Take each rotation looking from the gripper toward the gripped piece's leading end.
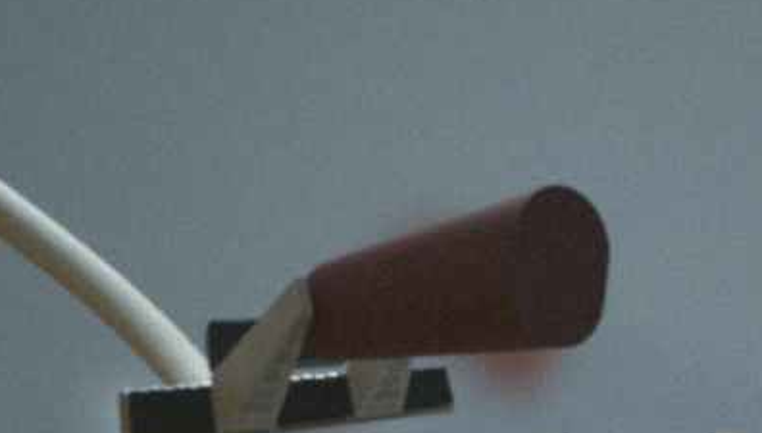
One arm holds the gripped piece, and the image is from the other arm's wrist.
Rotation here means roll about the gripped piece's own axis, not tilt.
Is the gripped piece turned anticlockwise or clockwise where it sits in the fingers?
anticlockwise
